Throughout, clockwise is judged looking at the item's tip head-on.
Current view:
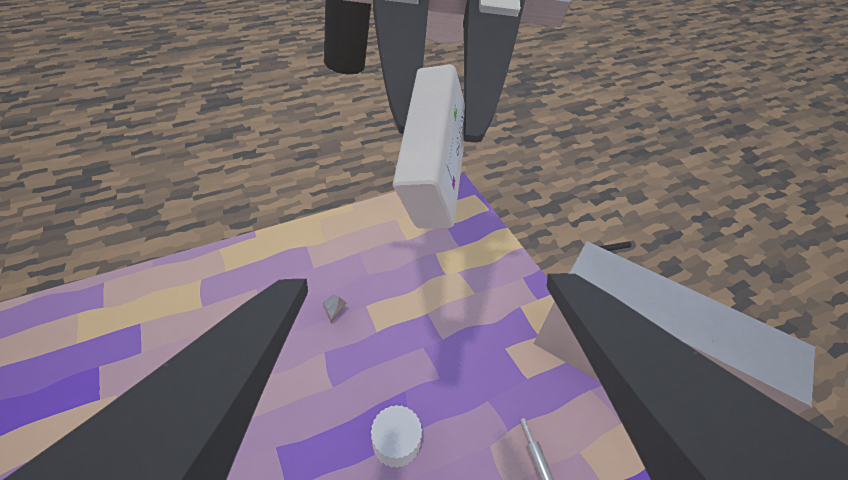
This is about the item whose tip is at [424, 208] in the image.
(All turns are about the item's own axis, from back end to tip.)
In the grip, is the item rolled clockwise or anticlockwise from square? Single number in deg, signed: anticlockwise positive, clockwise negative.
21

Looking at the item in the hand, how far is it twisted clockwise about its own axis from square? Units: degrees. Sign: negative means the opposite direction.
-21
